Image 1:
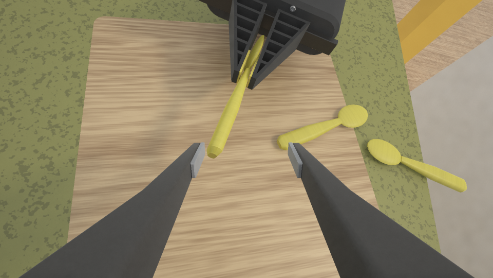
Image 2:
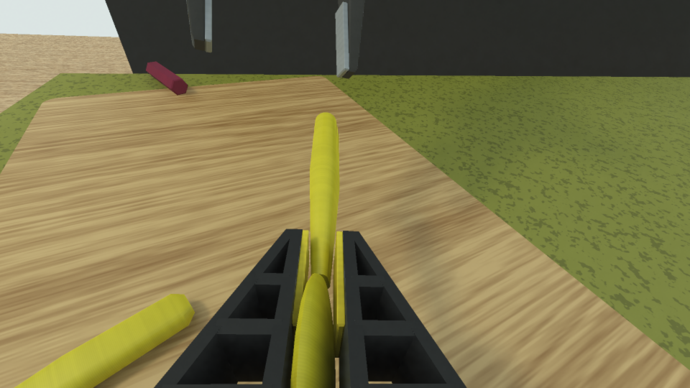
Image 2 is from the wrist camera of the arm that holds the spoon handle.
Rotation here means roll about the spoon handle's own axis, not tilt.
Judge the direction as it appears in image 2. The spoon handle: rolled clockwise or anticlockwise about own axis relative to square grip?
Anticlockwise

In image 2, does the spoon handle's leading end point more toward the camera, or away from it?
Away
